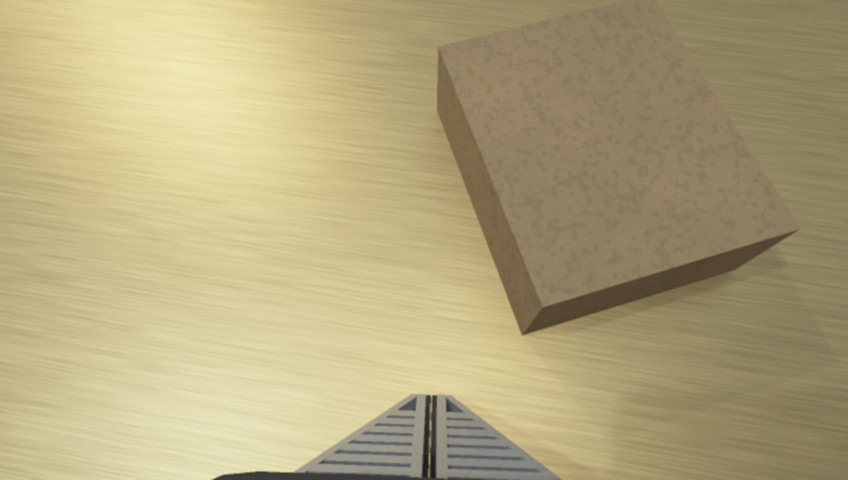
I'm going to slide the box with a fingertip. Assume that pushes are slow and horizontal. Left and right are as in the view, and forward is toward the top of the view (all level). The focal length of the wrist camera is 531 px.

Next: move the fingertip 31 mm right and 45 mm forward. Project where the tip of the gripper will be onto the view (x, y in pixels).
(535, 247)

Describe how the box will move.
It slides, and turns counterclockwise by about 5° (seen from above).
